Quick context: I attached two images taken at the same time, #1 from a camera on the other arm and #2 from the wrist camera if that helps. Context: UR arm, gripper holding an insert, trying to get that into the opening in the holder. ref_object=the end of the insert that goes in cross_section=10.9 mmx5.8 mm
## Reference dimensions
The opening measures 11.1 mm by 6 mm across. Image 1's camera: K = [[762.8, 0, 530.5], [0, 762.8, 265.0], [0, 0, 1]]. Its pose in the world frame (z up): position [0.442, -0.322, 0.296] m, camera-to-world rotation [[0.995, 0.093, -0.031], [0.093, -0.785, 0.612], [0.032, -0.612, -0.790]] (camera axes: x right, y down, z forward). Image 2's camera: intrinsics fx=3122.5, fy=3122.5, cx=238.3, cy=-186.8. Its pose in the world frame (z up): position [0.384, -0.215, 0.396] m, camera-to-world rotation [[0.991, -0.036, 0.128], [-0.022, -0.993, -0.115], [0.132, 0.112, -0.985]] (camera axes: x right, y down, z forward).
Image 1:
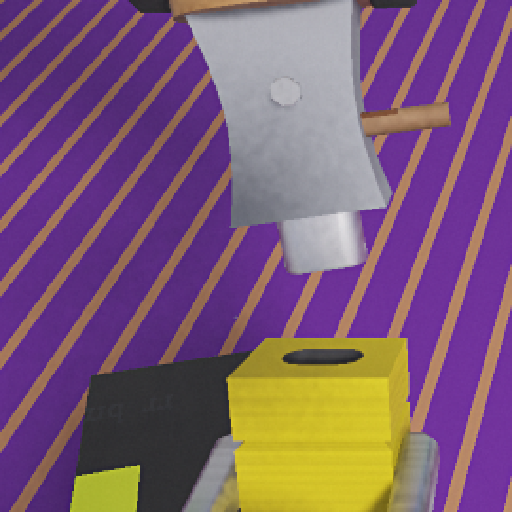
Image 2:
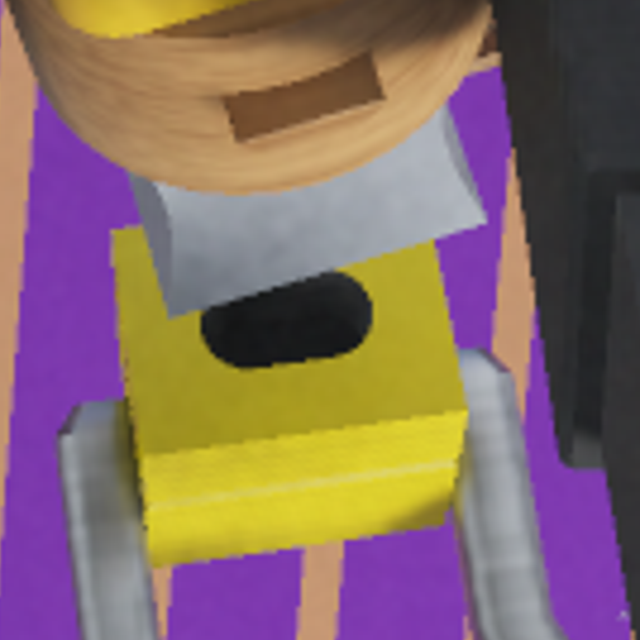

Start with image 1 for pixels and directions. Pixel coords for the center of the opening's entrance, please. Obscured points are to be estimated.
[323, 356]
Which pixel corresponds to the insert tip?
[327, 265]
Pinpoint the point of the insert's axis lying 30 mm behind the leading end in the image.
[284, 33]
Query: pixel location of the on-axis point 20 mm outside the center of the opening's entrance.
[312, 212]
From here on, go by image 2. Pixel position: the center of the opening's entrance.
[286, 318]
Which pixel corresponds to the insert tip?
[309, 224]
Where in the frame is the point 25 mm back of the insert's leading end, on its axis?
[269, 45]
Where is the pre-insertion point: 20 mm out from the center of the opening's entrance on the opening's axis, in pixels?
[294, 188]
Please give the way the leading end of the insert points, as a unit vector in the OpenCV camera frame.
[0.10, 0.49, 0.86]
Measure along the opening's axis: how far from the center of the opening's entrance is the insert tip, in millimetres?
13 mm
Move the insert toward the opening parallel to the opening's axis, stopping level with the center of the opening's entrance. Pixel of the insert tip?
[304, 304]
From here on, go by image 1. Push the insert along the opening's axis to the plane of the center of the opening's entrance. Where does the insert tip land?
[333, 354]
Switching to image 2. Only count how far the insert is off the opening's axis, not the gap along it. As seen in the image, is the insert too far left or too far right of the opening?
Too far right
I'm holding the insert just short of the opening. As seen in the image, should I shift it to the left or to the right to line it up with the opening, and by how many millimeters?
To the left, 1 mm
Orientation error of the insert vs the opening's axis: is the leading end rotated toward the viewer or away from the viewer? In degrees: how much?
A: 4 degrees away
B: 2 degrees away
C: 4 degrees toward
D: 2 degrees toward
B
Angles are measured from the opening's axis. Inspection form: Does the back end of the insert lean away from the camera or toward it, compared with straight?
The back end leans 2° toward the camera.
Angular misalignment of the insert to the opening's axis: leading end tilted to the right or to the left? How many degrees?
Right, 6 degrees
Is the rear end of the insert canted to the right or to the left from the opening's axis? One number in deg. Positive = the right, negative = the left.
-6
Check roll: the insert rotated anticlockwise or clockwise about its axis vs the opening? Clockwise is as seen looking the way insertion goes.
Anticlockwise
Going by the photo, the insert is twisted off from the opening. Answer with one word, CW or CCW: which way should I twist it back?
CW
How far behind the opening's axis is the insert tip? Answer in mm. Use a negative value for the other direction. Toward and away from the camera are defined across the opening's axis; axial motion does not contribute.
1
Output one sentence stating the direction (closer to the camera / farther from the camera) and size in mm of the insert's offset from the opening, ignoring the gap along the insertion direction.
The insert is 1 mm farther from the camera.
